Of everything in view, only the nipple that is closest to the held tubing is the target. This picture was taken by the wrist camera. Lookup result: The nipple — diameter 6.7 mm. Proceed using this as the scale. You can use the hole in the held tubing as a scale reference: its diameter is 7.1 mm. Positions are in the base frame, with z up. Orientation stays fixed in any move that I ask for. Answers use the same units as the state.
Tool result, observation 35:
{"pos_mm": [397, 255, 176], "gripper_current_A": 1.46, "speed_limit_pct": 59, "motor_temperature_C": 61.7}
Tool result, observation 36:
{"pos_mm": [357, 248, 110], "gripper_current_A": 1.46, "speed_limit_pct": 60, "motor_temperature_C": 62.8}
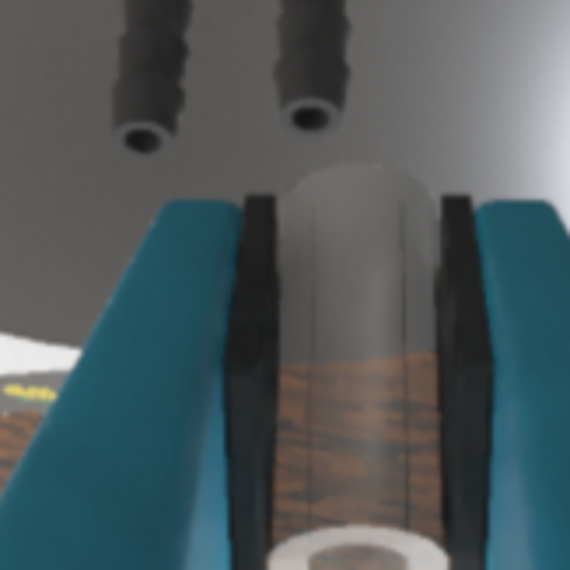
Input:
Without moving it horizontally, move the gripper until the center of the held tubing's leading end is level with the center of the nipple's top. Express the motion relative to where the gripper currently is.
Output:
[0, 0, -11]
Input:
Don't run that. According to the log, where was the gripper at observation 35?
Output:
[397, 255, 176]
